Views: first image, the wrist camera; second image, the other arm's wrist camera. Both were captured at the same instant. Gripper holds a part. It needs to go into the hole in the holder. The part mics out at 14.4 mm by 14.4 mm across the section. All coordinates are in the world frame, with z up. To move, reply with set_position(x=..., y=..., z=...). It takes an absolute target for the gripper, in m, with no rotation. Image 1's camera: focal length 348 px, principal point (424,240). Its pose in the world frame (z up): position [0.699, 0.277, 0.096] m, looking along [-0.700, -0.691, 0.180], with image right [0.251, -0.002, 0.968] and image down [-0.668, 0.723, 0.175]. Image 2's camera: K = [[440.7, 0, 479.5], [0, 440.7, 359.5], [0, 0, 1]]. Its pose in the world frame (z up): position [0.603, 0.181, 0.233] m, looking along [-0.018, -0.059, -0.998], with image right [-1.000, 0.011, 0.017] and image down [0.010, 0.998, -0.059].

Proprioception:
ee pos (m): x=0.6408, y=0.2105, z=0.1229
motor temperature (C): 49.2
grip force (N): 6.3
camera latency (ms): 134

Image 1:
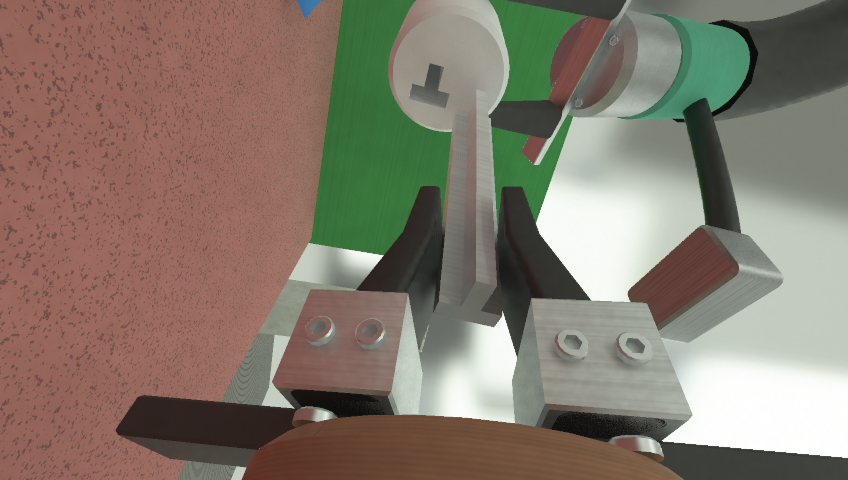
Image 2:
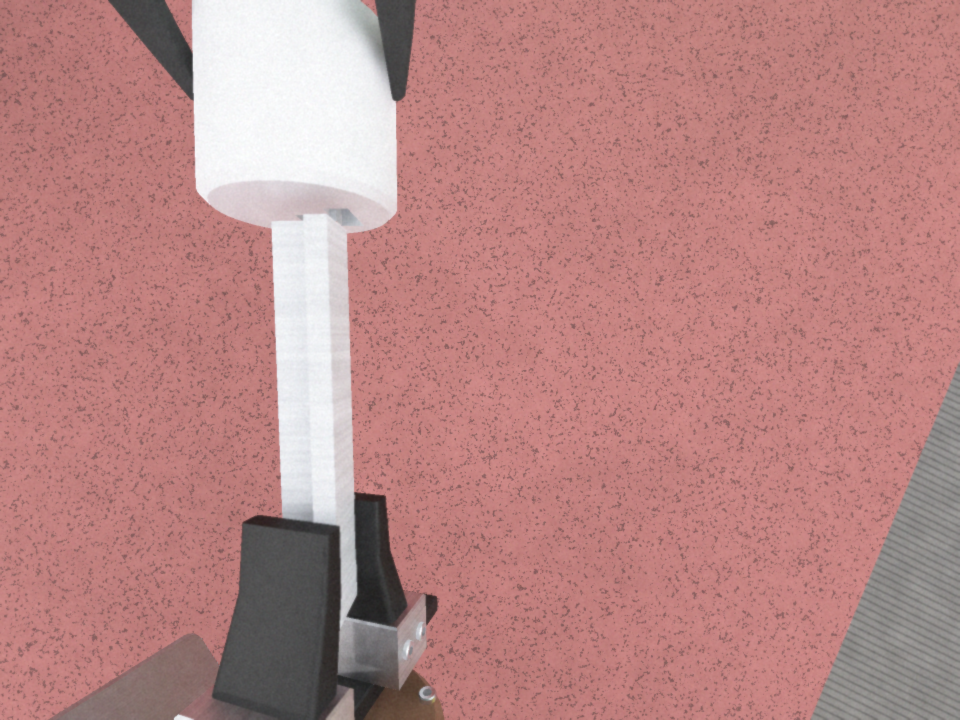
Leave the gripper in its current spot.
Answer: set_position(x=0.6408, y=0.2105, z=0.1229)
